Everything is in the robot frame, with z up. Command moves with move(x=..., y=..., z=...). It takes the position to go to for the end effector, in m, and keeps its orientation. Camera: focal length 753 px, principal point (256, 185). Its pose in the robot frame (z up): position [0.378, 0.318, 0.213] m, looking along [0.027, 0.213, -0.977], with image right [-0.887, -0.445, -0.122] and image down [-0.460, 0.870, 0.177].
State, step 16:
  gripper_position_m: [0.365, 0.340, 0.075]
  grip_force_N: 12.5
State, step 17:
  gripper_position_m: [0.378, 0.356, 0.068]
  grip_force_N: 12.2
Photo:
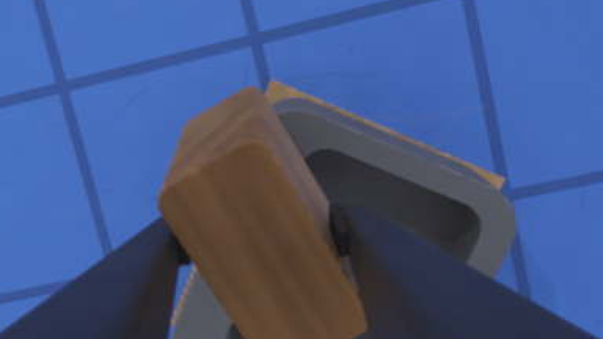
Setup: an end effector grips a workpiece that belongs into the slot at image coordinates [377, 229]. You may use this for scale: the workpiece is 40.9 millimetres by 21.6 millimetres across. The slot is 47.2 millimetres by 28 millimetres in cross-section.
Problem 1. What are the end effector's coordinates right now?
[0.378, 0.356, 0.068]
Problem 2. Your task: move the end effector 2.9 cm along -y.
move(x=0.378, y=0.327, z=0.068)
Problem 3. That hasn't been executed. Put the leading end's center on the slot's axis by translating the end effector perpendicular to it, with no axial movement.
move(x=0.347, y=0.355, z=0.065)
